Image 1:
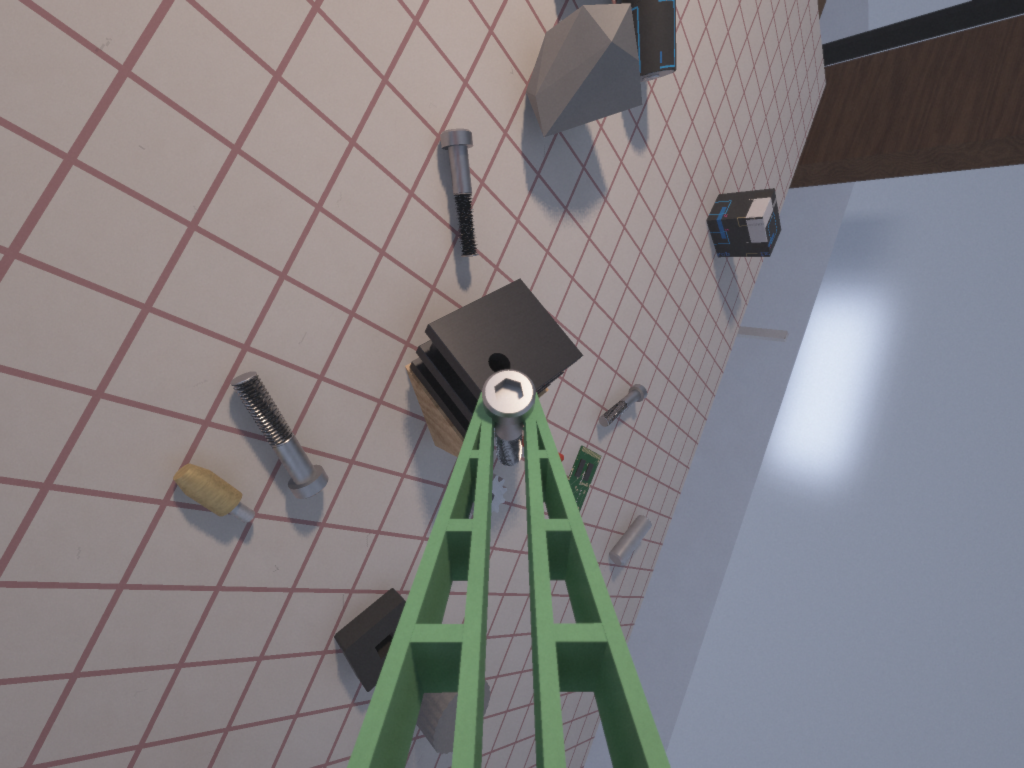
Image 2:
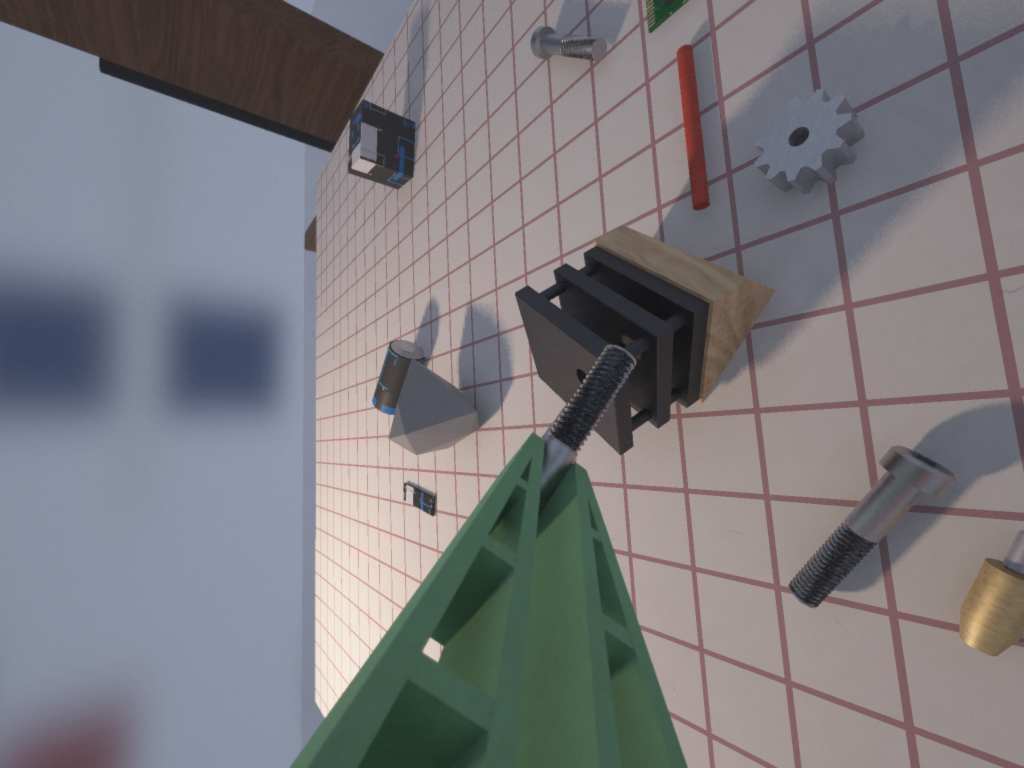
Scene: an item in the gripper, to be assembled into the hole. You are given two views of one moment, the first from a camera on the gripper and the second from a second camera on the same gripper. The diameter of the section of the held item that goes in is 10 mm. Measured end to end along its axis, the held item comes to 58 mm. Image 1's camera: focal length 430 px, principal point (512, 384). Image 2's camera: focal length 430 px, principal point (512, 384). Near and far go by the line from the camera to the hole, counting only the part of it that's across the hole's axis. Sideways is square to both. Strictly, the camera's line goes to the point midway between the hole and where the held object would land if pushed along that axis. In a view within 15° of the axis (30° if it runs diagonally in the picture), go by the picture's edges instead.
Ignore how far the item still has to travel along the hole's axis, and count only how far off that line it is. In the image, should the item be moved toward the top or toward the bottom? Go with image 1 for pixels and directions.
Top
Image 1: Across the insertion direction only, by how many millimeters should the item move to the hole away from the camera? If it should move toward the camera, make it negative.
+30.5 mm
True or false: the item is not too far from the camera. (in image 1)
True
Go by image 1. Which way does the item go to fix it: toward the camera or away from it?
Away from the camera, 30.5 mm.
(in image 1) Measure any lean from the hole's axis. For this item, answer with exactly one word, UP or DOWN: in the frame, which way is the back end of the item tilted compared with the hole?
UP
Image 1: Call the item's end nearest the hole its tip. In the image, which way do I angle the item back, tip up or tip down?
Tip up
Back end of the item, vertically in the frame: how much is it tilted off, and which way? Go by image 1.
17.6°, up
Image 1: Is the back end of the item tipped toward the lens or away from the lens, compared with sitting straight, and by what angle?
Toward the lens, 14.2°
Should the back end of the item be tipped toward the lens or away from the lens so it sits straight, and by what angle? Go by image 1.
Away from the lens, 14.2°
